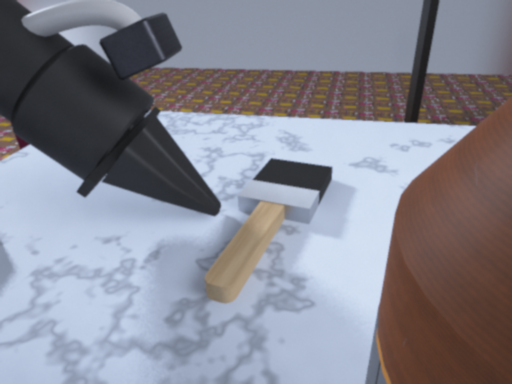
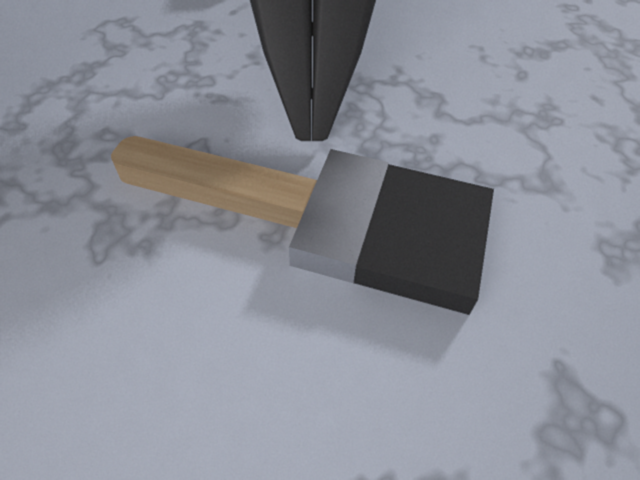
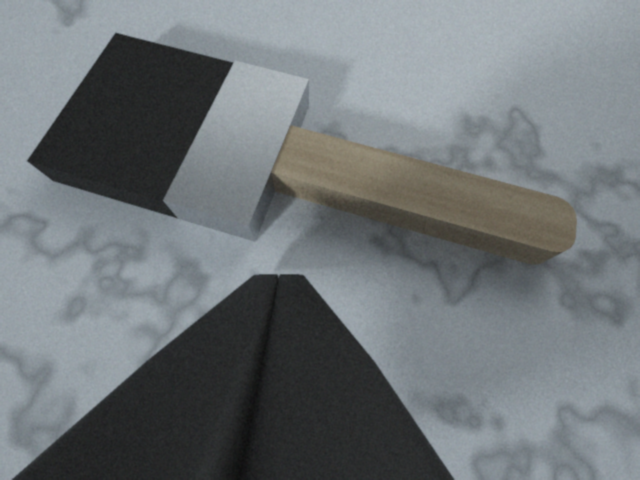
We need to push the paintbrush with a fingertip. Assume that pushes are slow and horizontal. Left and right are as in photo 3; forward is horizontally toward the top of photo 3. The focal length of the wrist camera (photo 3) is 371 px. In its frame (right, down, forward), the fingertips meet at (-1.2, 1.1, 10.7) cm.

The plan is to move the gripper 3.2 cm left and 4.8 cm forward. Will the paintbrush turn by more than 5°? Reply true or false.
true

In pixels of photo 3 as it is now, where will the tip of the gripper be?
(189, 138)

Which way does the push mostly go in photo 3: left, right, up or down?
up
